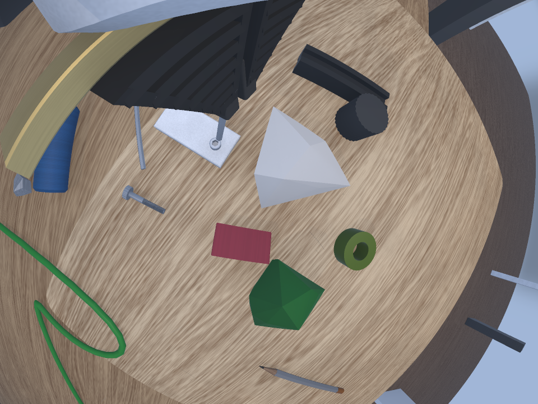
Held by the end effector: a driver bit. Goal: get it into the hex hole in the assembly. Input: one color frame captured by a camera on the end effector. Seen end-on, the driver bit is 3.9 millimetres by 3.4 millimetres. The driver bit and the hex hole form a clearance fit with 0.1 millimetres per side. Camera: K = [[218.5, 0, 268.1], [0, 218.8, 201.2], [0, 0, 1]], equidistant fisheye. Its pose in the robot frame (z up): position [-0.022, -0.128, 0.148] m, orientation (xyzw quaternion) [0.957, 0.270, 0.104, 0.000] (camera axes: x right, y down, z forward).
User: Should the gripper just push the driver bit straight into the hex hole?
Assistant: Not yet. Tilt the driver bit's rear end 5° left and 7° down in the image, pivoting on its bottom. Twist it 4° counterclockwise, as seen from its rear end. Shift the driver bit 0.0025 m left and 0.0011 m down in the image. Then guide it straight in.
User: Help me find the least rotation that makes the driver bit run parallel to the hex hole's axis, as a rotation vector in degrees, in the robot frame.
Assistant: [9, 0, 0]
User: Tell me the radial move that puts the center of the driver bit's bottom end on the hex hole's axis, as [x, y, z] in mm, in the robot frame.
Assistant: [-1.5, -2.3, 0.0]
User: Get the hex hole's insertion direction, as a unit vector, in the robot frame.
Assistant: [0.00, 0.00, -1.00]
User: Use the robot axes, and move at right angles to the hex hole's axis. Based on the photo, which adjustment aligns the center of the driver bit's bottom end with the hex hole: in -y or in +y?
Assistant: -y
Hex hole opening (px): (215, 143)
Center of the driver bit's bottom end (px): (219, 138)
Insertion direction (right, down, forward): [-0.20, -0.06, 0.98]
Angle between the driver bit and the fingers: 18°
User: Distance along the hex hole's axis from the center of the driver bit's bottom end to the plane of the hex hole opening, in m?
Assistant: Unclear when looking along the axis: roughly 0.0010 to 0.0160 m. A look from the side would settle it.
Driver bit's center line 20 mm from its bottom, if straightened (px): (218, 129)
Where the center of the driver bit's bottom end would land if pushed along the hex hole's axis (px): (219, 141)
